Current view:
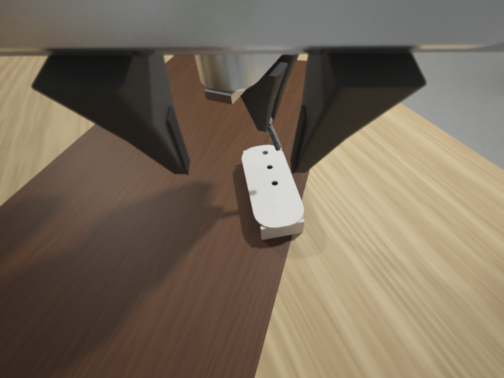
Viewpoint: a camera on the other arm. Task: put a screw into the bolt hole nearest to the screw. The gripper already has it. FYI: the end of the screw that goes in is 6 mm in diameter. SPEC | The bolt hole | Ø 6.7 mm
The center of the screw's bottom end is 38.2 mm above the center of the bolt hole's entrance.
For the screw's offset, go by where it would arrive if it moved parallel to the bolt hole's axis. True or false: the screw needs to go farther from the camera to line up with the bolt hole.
False
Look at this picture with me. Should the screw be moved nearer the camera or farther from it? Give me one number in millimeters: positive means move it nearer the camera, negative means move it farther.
+4.4 mm
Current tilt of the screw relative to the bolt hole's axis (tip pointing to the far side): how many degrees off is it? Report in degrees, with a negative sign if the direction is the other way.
-10.2
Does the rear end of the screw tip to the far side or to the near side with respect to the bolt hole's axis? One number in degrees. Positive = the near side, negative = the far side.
-10.2
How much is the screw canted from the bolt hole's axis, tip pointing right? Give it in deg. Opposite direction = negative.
21.0
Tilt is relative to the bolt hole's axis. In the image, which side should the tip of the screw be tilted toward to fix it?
Left
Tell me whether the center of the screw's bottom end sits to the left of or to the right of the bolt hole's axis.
Right
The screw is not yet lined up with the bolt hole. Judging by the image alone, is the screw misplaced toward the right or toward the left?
Toward the right
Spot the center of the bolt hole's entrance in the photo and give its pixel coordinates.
(274, 183)
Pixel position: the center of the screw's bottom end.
(278, 149)
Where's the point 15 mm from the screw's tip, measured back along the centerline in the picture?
(272, 134)
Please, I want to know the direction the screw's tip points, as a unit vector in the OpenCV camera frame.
[0.41, 0.74, 0.54]
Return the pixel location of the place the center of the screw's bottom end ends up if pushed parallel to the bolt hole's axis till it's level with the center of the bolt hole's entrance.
(278, 179)
